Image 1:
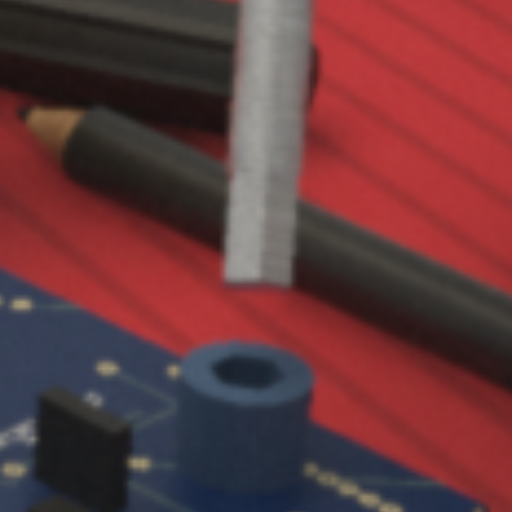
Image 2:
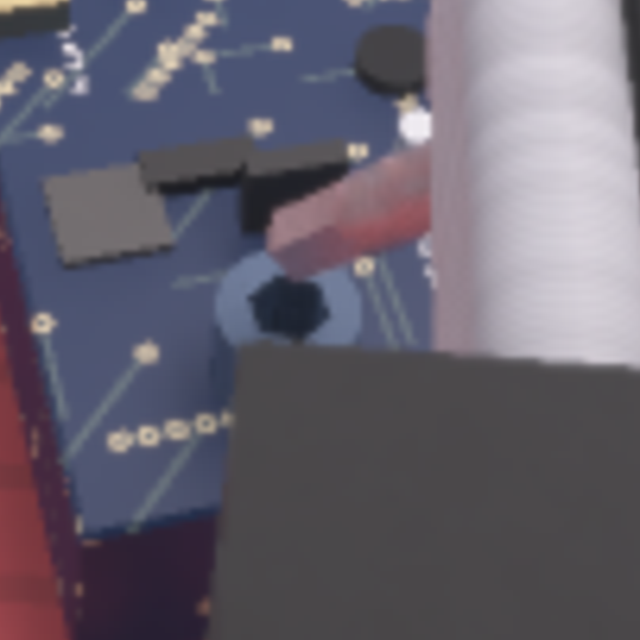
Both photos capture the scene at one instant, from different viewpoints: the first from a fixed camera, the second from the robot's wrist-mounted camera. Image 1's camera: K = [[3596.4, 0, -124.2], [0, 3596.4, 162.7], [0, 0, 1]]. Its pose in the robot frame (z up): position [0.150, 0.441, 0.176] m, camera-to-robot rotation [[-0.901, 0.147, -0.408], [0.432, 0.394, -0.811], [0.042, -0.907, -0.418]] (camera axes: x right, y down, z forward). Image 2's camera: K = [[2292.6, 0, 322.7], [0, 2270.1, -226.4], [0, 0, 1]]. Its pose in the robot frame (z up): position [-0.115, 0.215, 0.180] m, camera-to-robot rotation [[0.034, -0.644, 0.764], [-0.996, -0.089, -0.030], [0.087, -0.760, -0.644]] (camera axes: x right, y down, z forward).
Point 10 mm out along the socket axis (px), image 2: (299, 228)
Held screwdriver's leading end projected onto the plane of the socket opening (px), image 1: (247, 372)
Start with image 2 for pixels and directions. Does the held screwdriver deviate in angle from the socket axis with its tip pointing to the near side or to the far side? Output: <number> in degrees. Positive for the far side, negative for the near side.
18
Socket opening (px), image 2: (289, 307)
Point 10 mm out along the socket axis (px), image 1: (257, 269)
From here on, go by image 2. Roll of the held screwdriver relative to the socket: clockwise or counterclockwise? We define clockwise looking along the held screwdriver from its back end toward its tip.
Clockwise
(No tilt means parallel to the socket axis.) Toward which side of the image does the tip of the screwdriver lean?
Left
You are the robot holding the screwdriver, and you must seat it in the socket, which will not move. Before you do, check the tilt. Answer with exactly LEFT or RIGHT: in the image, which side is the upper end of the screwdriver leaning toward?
RIGHT
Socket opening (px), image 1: (247, 372)
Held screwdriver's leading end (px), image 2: (297, 244)
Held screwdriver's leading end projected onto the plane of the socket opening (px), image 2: (289, 307)
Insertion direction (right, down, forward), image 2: [-0.09, 0.76, 0.64]
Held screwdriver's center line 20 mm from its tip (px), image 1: (273, 61)
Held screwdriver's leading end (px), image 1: (255, 289)
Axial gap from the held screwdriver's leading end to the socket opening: 0.0080 m
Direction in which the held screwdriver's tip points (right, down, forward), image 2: [-0.54, 0.39, 0.74]
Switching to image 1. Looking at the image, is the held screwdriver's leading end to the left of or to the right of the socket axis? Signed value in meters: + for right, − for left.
0.0000
